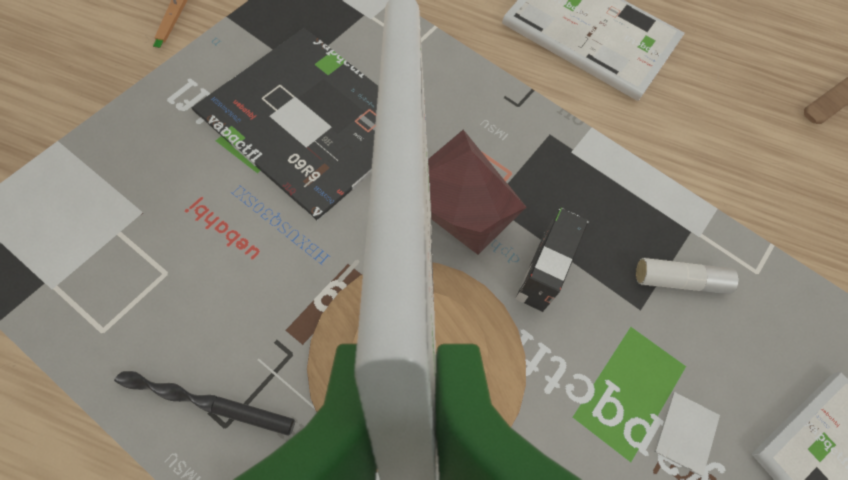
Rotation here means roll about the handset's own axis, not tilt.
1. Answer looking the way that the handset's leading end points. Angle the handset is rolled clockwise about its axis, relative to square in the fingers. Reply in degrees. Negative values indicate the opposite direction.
-4
